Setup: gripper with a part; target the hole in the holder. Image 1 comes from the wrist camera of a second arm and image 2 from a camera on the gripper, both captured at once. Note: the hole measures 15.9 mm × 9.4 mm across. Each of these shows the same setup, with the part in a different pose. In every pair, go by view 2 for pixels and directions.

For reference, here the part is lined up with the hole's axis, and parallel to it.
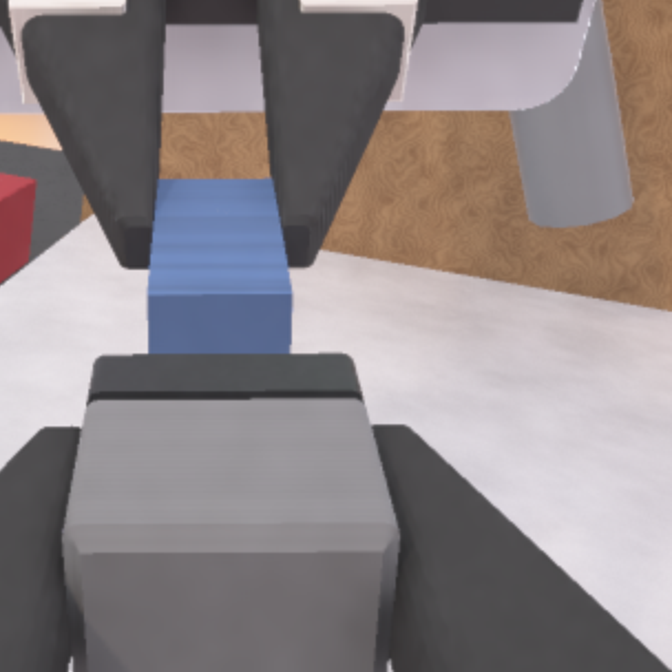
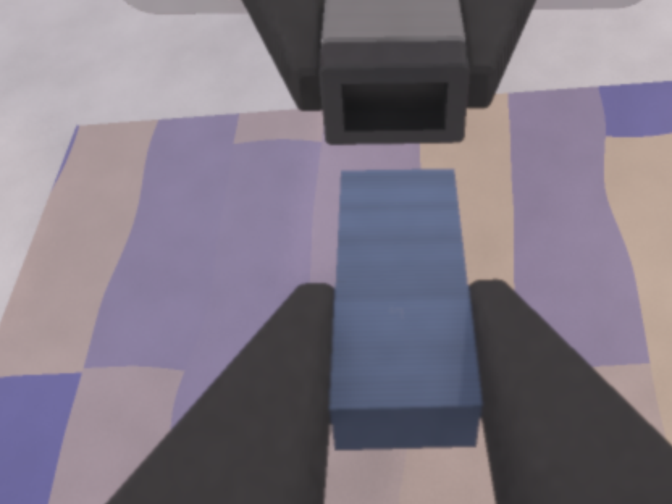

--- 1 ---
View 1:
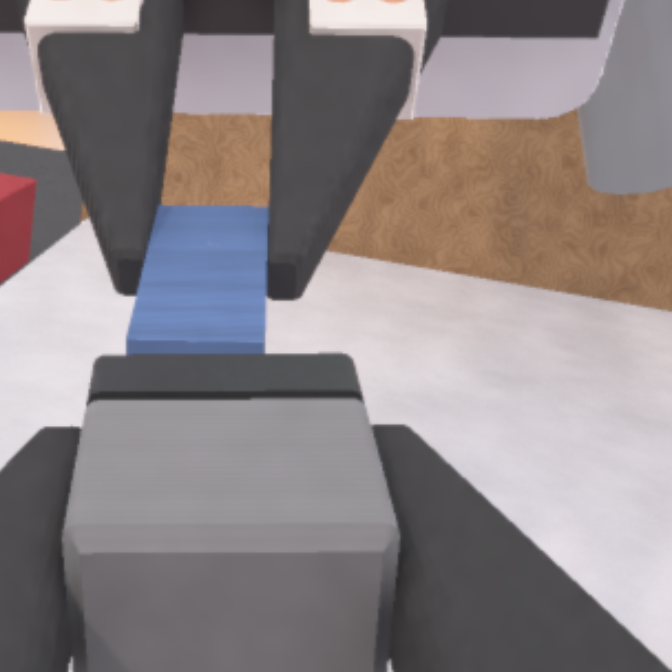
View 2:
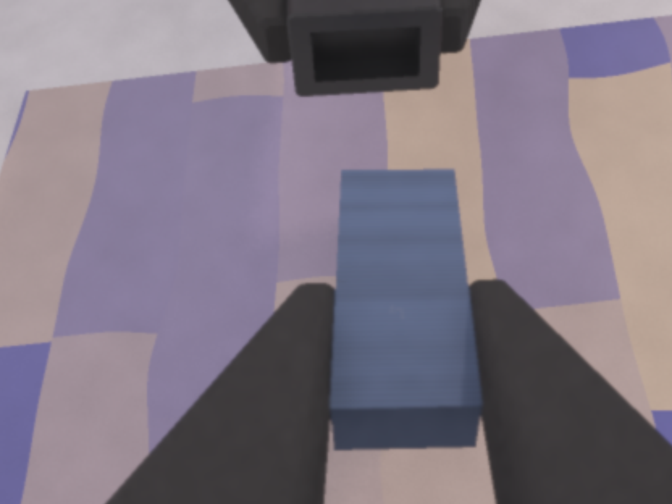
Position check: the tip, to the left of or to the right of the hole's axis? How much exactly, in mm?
Right, 2.1 mm
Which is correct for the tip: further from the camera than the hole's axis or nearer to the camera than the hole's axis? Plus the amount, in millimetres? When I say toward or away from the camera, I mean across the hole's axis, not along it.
Further, 7.1 mm
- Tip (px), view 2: (397, 191)
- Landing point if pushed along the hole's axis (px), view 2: (384, 89)
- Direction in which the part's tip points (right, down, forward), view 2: [-0.03, -0.66, 0.75]
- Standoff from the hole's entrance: 21.1 mm

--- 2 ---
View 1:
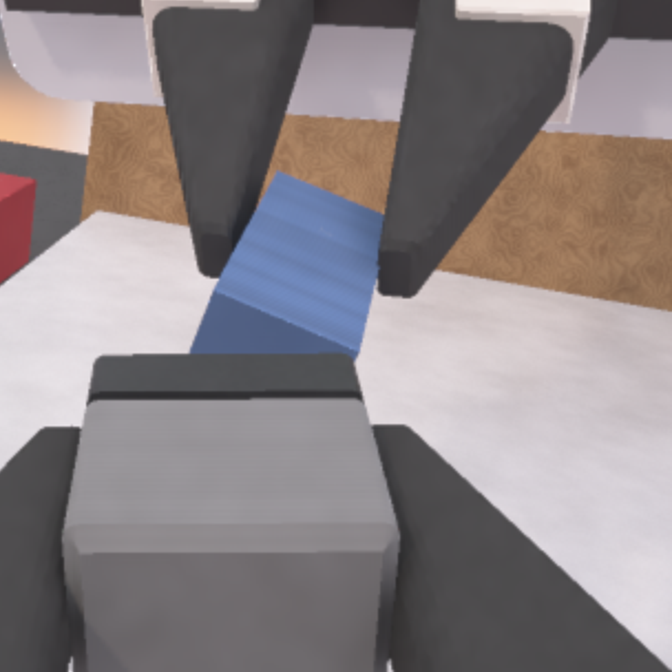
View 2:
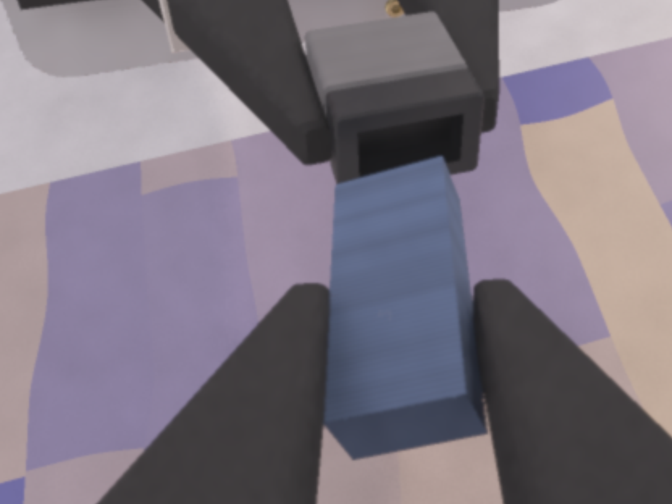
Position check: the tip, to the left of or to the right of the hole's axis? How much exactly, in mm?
Left, 4.1 mm
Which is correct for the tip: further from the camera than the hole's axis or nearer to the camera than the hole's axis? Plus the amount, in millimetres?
Nearer, 2.9 mm
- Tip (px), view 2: (398, 191)
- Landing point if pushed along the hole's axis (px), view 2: (379, 144)
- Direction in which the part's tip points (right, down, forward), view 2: [-0.03, -0.66, 0.75]
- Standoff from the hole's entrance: 10.0 mm

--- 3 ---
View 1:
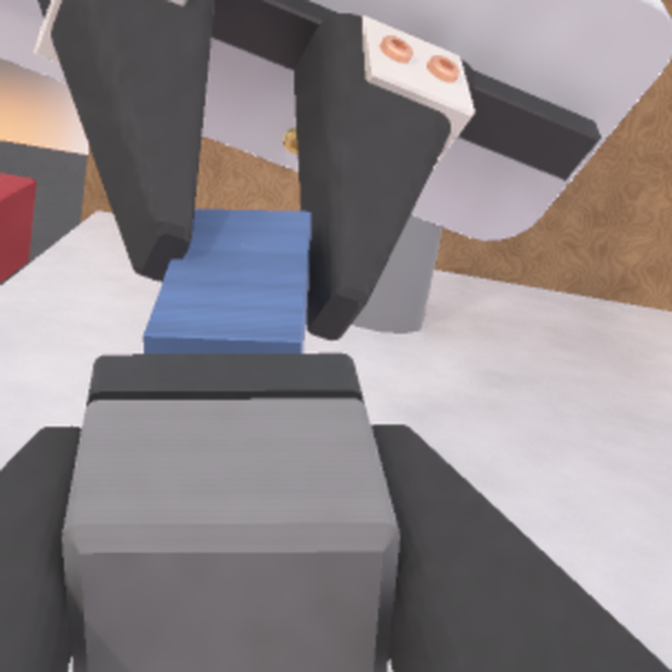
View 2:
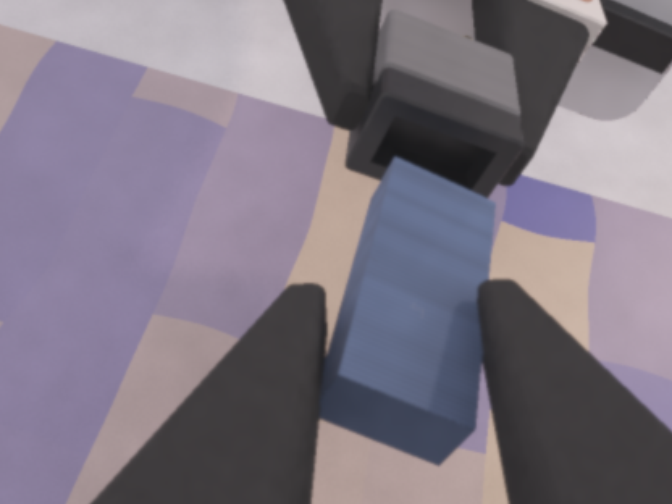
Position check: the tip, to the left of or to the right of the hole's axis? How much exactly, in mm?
0.0 mm
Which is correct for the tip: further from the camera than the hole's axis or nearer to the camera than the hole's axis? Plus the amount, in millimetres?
Further, 0.1 mm
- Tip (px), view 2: (432, 200)
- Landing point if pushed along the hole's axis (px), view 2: (432, 157)
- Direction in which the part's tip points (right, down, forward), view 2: [0.15, -0.60, 0.79]
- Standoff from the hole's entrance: 8.7 mm
